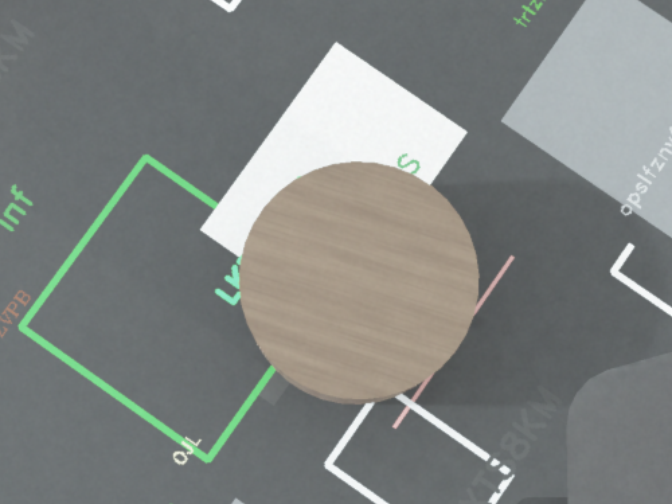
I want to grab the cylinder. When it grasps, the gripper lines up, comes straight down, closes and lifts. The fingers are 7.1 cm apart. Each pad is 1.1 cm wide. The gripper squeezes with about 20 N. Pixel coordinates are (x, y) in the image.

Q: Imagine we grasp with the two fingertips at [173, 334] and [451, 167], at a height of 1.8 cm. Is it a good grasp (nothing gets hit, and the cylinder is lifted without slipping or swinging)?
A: Yes.
